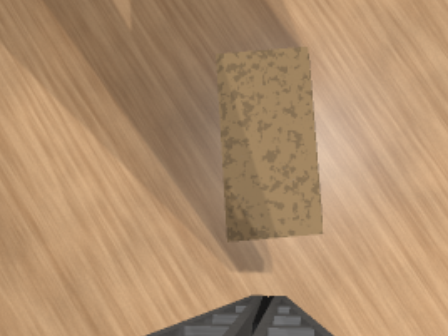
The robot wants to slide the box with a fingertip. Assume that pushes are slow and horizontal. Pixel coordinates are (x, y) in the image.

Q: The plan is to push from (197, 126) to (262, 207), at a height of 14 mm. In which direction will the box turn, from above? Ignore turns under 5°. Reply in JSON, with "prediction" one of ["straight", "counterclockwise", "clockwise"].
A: {"prediction": "counterclockwise"}
